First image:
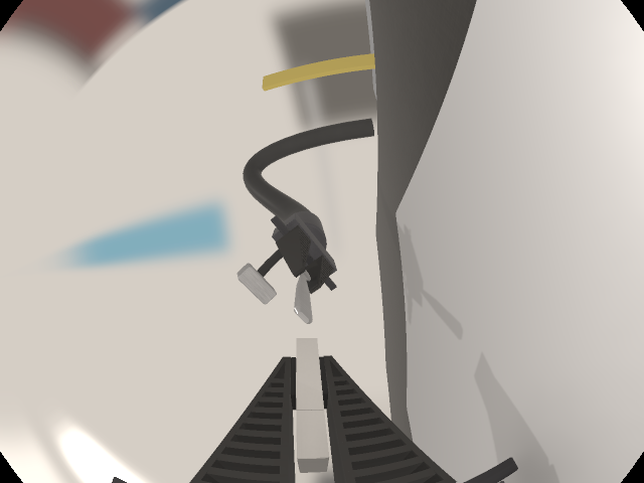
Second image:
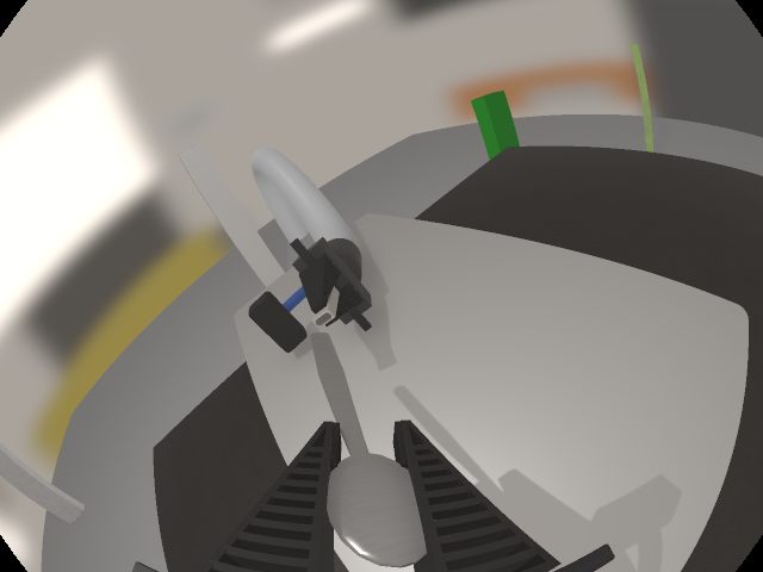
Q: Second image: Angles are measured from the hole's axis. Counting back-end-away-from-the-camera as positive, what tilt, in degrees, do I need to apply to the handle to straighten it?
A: 14 degrees

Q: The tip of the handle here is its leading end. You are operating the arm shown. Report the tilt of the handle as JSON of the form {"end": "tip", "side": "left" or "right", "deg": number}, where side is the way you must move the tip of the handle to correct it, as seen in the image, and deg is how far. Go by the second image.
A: {"end": "tip", "side": "right", "deg": 10}

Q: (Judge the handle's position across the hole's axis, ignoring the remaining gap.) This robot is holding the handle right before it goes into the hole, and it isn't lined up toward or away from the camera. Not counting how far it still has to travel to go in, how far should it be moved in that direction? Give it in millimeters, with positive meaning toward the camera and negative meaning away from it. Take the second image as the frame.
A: -1.9 mm

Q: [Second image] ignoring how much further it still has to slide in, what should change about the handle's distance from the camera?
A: make it farther

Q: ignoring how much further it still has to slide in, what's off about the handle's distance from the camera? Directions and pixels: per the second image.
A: it's too close

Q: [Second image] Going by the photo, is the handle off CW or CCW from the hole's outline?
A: It's off 42° CW.

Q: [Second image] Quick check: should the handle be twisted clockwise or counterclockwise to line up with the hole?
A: counterclockwise
